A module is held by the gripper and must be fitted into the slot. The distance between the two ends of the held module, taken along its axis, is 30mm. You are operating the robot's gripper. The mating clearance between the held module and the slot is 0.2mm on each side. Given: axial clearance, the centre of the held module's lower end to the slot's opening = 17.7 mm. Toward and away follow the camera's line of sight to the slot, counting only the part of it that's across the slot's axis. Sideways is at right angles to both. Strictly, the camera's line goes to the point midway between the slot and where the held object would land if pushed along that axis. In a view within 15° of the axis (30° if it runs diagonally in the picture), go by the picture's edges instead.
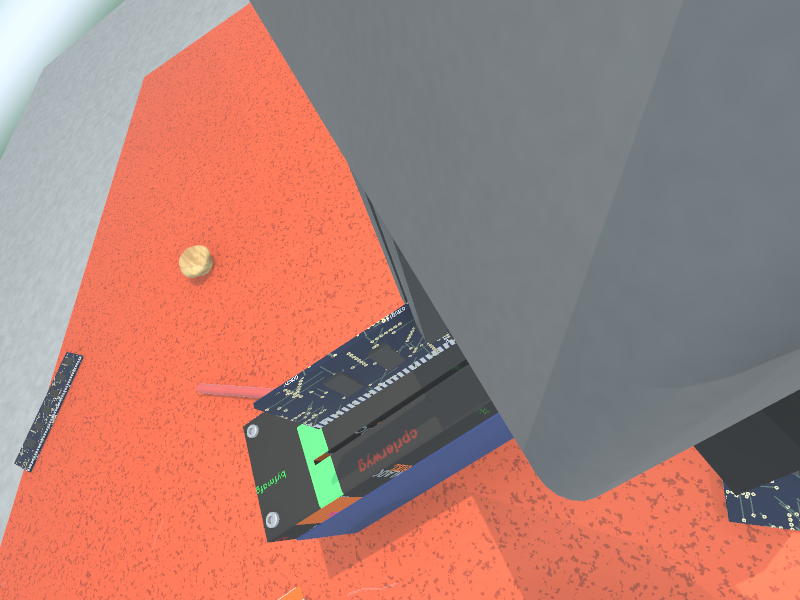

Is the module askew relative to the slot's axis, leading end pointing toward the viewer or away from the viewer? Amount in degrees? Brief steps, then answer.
Leading end at (450, 343)
10 mm back along its center line: (440, 331)
If it were straight, that would be at (437, 333)
The difference has a component of 1.2 px toward the viewer
At about 3.17 px/mm, that's 1.2 / 3.17 = 0.4 mm
Its tail end leans asin(0.4 / 10) = 2° that way, so its leading end points away from the viewer
So: 2 degrees away
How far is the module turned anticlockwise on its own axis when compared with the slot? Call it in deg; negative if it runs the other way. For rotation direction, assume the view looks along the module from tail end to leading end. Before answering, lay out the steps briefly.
Across its leading end, its midline runs from (325, 423) to (587, 257)
Matched to the slot, that would run from (324, 422) to (588, 258)
So it's rolled about 0°
So: 0
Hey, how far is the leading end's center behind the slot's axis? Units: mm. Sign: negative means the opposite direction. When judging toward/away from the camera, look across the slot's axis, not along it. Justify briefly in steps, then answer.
Leading end at (450, 343), slot at (423, 390)
Gap along the axis ≈ 17.7 mm
Pushed straight in, it lands at (470, 358)
Its miss has a component of 24.7 px toward the viewer
Scale that way ≈ 2.74 px/mm
Offset = 24.7 / 2.74 = 9.0 mm
So: -9.0
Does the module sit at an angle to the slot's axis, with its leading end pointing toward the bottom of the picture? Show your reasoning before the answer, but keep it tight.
Leading end at (450, 343)
10 mm back along its center line: (440, 331)
If it were straight, that would be at (437, 333)
The difference has a component of 3.0 px toward the top of the picture
At about 3.59 px/mm, that's 3.0 / 3.59 = 0.8 mm
Its tail end leans asin(0.8 / 10) = 5° that way, so its leading end points toward the bottom of the picture
So: yes
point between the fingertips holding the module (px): (421, 319)
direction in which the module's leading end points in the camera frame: [0.39, 0.42, 0.82]
